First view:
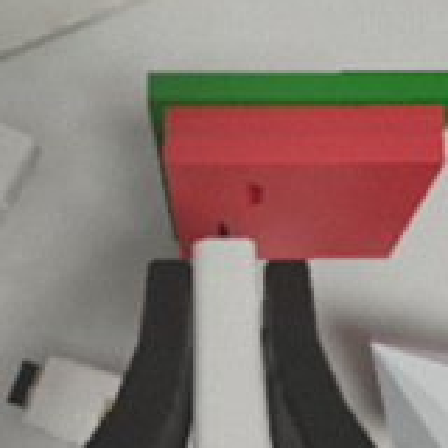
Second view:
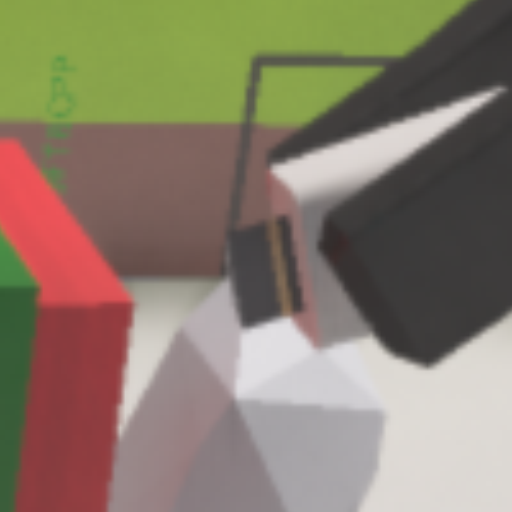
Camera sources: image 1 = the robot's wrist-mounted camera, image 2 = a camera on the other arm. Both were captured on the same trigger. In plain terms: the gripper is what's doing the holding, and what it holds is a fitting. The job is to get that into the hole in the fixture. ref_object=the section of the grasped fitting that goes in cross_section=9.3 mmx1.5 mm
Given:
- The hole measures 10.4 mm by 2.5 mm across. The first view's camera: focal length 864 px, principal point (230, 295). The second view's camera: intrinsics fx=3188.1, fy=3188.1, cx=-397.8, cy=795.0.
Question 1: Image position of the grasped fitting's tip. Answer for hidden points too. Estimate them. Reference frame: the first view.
(223, 239)
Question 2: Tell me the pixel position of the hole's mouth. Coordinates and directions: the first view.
(254, 195)
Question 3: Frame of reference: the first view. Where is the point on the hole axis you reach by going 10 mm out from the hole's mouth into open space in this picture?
(254, 255)
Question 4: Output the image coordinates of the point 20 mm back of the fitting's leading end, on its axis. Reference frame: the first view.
(227, 362)
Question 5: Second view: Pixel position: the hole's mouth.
(75, 382)
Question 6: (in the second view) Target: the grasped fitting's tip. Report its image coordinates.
(231, 280)
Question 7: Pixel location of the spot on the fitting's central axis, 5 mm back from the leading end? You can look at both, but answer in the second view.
(287, 262)
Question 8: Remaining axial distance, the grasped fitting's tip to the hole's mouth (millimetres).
11 mm
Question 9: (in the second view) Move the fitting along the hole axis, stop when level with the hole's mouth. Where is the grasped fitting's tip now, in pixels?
(105, 281)
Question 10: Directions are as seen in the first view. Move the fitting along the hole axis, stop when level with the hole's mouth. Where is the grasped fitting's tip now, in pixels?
(223, 167)
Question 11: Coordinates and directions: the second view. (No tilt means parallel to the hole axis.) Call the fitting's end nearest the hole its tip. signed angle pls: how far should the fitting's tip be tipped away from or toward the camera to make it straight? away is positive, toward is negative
-5°
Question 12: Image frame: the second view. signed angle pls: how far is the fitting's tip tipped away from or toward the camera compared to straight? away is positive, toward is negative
+5°
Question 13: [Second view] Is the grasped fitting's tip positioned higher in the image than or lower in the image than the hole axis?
Higher
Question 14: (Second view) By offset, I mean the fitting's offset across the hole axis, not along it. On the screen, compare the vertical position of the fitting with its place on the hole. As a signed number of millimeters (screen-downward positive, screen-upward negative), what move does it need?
+9 mm
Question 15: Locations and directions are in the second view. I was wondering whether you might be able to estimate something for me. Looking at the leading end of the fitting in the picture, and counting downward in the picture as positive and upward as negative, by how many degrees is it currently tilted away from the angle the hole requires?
+17°
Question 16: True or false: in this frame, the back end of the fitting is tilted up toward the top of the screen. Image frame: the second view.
True
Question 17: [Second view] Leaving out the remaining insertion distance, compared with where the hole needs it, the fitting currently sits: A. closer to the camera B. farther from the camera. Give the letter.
A
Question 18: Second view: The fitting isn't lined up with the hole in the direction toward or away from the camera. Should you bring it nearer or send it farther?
Farther
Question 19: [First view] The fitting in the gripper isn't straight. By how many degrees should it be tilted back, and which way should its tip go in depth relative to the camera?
17°, tip toward the camera
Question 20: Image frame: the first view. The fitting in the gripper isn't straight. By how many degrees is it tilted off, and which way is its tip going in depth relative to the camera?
17°, tip away from the camera
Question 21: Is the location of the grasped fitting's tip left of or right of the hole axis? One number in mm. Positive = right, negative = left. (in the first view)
-5
